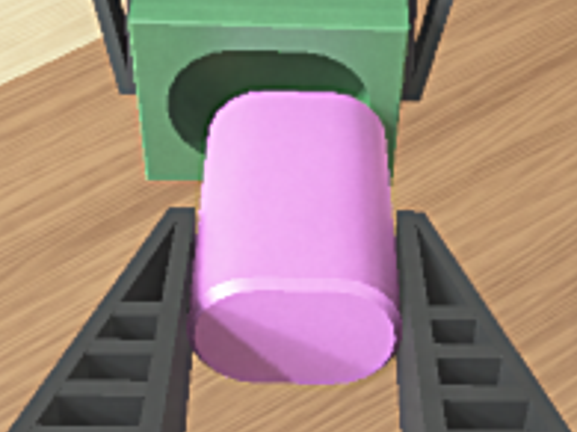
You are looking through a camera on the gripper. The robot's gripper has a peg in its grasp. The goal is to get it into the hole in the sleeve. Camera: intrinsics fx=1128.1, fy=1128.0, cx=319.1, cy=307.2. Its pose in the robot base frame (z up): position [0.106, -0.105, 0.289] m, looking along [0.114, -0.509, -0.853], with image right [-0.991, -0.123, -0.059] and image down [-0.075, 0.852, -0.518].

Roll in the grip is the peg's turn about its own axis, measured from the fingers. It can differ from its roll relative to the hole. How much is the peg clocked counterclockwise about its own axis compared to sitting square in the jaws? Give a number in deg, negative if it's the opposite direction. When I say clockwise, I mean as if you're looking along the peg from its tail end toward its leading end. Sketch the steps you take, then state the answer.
Across its leading end, its midline runs from [217, 138] to [377, 141]
Square in the fingers, that would run from [217, 138] to [377, 141]
So it's rolled about 0°
Answer: 0
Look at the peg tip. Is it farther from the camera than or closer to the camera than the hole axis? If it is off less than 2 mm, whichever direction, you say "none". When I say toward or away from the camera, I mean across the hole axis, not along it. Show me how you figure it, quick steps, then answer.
Leading end at [297, 139], hole at [269, 110]
Gap along the axis ≈ 1.3 mm
Pushed straight in, it lands at [297, 134]
Its miss has a component of 23.4 px farther from the camera
Scale that way ≈ 4.76 px/mm
Offset = 23.4 / 4.76 = 4.9 mm
Answer: farther
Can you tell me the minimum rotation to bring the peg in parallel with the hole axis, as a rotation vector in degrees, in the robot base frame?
[-8, -1, -1]
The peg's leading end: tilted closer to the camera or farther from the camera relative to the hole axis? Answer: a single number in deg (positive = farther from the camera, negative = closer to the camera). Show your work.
Leading end at [297, 139]
30 mm back along its center line: [295, 254]
If it were straight, that would be at [294, 274]
The difference has a component of 18.8 px closer to the camera
At about 4.69 px/mm, that's 18.8 / 4.69 = 4.0 mm
Its tail end leans asin(4.0 / 30) = 8° that way, so its leading end points farther from the camera
Answer: 8
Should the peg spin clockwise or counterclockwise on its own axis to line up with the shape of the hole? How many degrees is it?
0°
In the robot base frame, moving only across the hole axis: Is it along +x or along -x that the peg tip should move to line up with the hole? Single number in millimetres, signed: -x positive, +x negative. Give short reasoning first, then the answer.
Move right ≈ -4.8 mm, along [-0.99, -0.11, -0.11]
Move farther from the camera ≈ -4.9 mm, along [0.09, 0.18, -0.98]
x: -4.8 × -0.99 + -4.9 × 0.09 = 4.3 mm
Answer: -4.3
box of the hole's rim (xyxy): [167, 50, 370, 164]
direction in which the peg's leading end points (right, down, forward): [-0.01, -0.66, 0.75]
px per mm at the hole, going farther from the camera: 4.9
